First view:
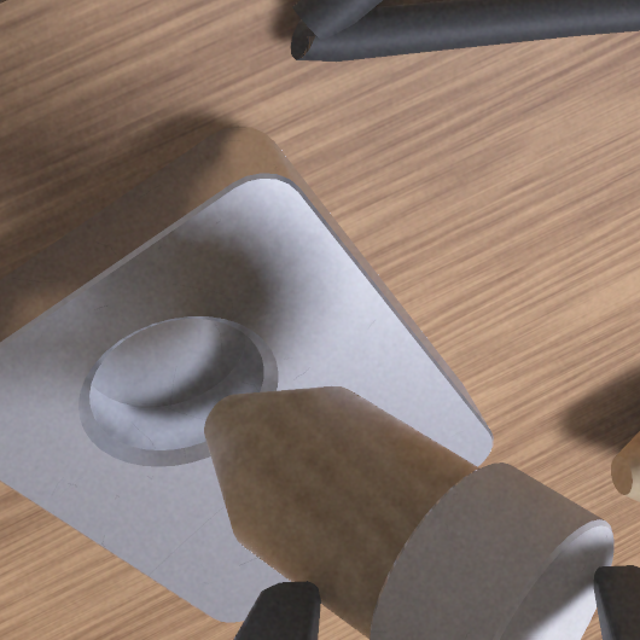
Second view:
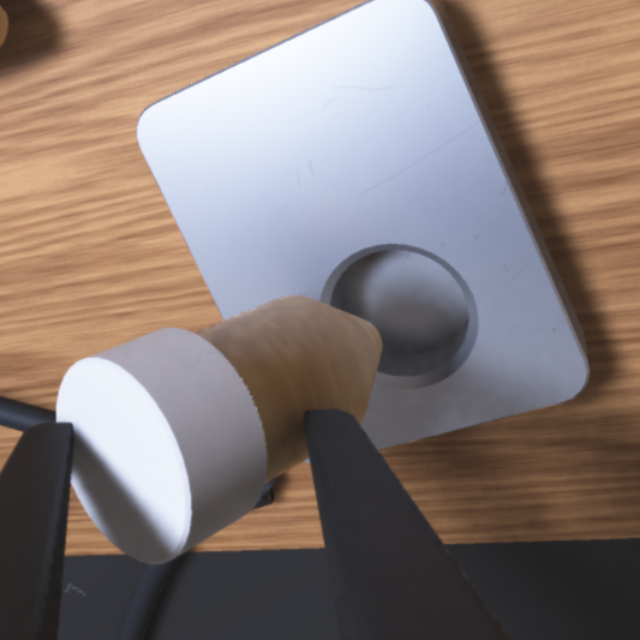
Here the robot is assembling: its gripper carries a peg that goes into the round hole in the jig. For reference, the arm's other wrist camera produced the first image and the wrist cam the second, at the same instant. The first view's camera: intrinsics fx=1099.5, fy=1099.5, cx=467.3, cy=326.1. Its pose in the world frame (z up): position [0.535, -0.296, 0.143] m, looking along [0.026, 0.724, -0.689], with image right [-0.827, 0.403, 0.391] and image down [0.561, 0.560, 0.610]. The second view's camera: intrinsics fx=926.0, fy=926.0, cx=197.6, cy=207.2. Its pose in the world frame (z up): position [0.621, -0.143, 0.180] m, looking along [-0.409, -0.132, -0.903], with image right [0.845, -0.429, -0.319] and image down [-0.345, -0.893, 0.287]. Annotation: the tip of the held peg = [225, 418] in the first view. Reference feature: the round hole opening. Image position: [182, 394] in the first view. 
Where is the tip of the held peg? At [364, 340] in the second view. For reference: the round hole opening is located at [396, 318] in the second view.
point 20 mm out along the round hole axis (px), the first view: [215, 498]
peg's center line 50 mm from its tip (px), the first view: [526, 619]
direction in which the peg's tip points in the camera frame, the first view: [-0.78, -0.41, 0.46]
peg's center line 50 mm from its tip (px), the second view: [133, 453]
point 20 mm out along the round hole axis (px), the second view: [380, 369]
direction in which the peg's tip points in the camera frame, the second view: [0.73, -0.21, 0.65]
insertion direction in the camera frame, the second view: [0.32, -0.29, 0.90]
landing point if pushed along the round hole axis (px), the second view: [371, 321]
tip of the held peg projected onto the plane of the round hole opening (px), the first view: [211, 380]

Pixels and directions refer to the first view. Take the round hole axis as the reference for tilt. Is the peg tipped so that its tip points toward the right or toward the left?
Its tip points toward the left.

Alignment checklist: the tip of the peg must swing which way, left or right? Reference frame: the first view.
right

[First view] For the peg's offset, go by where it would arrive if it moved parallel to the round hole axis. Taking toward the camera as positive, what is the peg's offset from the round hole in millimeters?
0.8 mm

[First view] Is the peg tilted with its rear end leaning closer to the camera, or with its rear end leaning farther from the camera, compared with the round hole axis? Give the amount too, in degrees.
farther, 3°
